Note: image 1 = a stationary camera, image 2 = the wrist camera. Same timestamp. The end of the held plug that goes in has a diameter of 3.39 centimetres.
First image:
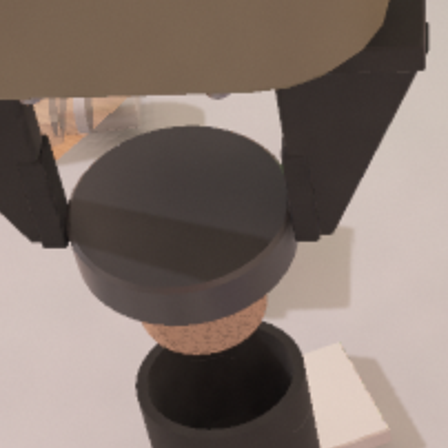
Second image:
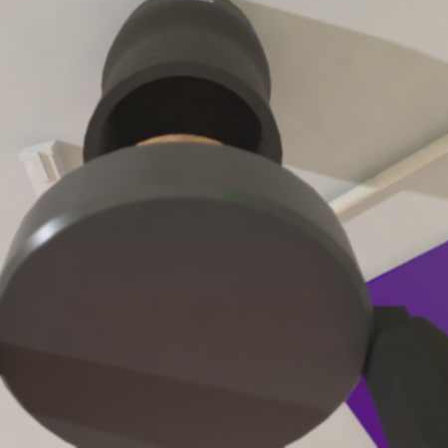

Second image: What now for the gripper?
Swing the held plug's rear end 6° toward the camera, pivoting on its leading end. Then guide it straight in.
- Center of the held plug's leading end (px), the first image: (203,304)
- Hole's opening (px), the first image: (220,375)
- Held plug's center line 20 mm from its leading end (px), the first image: (188,244)
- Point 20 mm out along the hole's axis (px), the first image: (205,313)
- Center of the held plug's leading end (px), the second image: (180,212)
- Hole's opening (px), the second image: (182,161)
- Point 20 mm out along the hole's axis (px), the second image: (180,204)
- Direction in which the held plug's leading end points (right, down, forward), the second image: [0.00, -0.53, 0.85]
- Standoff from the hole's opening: 23 mm
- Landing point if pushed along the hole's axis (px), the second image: (182,161)
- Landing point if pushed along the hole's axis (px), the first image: (220,375)
